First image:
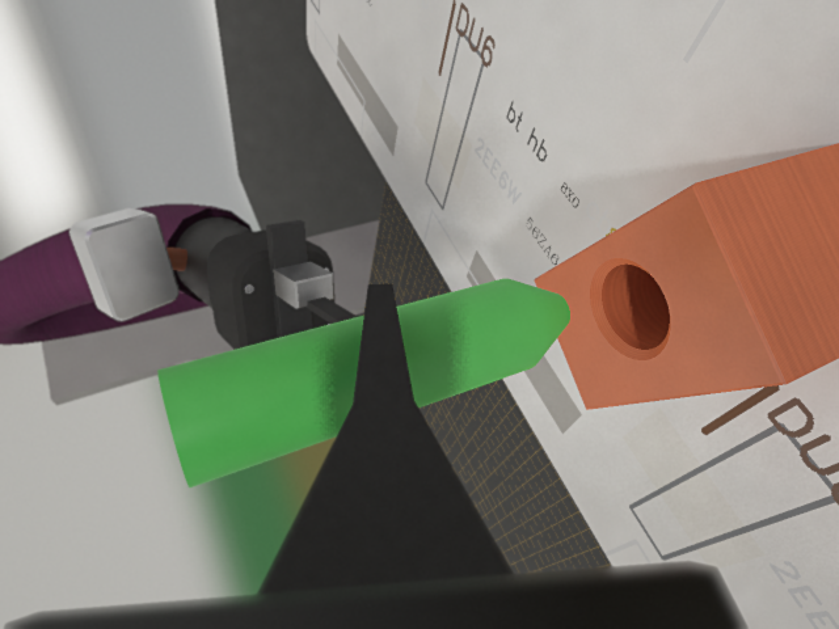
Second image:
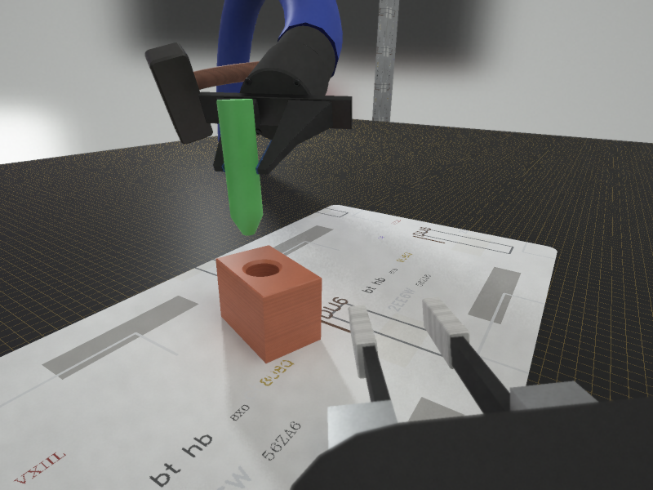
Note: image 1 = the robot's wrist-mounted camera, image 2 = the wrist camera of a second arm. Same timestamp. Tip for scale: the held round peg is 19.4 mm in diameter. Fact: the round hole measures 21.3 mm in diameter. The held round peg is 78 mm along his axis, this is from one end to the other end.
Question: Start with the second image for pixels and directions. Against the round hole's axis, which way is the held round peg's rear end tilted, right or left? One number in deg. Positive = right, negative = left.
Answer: -2.6
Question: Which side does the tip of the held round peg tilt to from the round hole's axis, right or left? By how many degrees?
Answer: 2.6° right
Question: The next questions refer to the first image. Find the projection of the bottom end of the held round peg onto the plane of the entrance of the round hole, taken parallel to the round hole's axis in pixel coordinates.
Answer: (636, 283)
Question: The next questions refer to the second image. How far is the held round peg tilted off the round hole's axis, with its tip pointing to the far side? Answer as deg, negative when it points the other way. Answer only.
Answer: -1.3
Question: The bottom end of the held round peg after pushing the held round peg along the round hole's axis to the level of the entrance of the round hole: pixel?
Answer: (250, 266)
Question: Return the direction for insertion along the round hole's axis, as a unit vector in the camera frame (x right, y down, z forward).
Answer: [-0.02, 0.92, 0.38]
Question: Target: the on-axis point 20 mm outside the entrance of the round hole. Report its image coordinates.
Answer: (261, 238)
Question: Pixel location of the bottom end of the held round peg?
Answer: (248, 233)
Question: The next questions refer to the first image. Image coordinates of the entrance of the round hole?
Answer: (627, 309)
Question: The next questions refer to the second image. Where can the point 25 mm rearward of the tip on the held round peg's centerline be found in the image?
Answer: (244, 193)
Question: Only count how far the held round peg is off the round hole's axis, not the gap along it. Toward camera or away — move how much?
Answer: 3.3 mm toward the camera.
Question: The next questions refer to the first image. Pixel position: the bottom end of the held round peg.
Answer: (558, 310)
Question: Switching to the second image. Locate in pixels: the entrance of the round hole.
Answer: (262, 267)
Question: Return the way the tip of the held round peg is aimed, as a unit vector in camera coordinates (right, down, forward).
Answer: [0.03, 0.93, 0.37]
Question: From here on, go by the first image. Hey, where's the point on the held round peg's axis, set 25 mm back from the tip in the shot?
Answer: (457, 341)
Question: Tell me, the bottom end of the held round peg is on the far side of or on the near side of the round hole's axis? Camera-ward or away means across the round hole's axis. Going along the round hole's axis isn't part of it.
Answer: near side
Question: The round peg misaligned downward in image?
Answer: No
